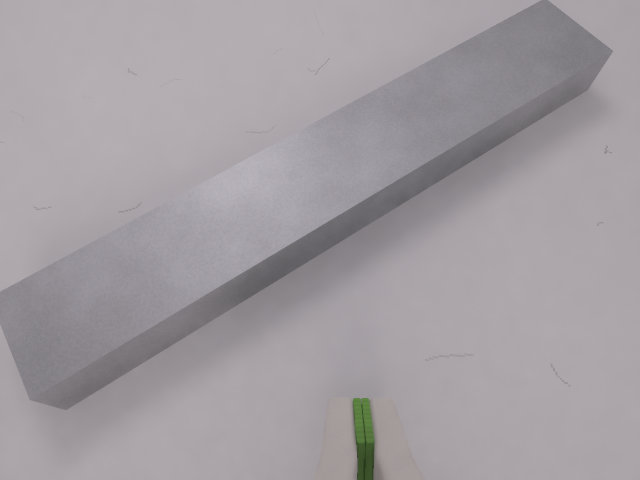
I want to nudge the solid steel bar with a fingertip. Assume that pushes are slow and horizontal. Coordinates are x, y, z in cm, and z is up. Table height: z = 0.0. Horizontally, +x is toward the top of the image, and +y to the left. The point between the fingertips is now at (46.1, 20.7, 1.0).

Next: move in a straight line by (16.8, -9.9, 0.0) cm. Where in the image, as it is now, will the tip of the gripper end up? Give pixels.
(559, 37)

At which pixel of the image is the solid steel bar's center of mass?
(337, 176)

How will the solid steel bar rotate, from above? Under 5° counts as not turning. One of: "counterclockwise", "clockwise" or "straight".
counterclockwise

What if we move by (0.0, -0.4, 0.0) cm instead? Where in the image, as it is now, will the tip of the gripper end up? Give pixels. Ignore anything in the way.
(373, 418)

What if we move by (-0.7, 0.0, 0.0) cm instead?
(361, 442)
